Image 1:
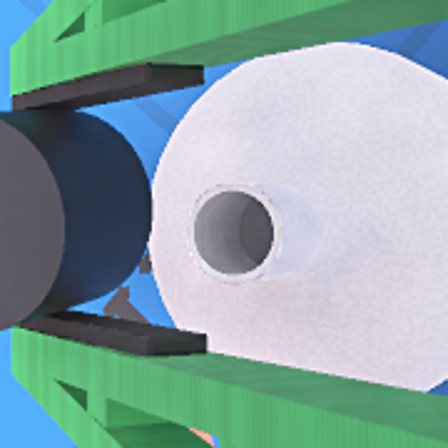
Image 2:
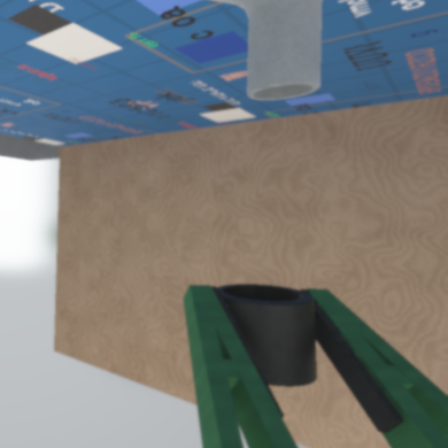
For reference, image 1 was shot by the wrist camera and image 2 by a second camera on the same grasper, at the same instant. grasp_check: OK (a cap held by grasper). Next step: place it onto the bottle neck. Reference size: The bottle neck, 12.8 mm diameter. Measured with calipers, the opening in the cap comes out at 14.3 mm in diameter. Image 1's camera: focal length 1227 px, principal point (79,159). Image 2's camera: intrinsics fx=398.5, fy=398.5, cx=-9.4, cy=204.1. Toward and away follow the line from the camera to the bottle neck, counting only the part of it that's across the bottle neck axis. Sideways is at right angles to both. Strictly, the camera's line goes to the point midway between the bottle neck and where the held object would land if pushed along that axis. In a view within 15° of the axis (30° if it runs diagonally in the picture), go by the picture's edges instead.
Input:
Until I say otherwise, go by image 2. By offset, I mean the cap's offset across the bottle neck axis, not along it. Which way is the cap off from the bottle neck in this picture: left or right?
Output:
left

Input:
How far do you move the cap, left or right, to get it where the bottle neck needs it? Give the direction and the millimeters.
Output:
3 mm right

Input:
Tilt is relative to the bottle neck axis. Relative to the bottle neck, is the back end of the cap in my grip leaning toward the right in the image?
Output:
Yes

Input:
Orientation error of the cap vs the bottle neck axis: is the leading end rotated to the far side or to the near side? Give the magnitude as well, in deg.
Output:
4 degrees to the near side

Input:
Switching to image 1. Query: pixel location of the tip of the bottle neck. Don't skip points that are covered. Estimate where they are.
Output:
(233,232)

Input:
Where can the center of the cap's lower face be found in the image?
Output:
(66,206)

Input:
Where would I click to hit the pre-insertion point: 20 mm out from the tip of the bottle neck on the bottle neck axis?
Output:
(171,236)

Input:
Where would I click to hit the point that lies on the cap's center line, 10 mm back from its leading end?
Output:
(9,216)

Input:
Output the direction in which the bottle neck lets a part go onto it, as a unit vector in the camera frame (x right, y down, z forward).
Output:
[0.45, 0.03, 0.89]

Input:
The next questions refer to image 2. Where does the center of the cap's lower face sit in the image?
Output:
(260,292)

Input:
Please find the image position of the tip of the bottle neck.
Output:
(282,92)

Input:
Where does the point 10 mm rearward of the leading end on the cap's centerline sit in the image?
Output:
(262,338)

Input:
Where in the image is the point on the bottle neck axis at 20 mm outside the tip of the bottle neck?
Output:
(280,184)

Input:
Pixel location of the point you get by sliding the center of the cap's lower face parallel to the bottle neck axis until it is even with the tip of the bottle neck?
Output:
(264,92)

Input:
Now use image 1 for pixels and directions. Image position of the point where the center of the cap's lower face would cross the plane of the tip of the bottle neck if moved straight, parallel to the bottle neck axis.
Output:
(227,206)

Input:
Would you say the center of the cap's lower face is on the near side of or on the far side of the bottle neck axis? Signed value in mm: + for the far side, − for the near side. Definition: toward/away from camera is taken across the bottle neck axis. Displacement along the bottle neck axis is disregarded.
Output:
1
